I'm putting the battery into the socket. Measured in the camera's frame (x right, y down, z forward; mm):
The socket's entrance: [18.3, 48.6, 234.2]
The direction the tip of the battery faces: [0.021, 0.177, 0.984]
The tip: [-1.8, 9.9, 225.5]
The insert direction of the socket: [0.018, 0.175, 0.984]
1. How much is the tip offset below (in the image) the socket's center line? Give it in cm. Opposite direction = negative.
-3.7

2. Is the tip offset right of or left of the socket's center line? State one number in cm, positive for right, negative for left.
-2.0

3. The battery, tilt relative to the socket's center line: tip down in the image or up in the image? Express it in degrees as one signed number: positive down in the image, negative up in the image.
0
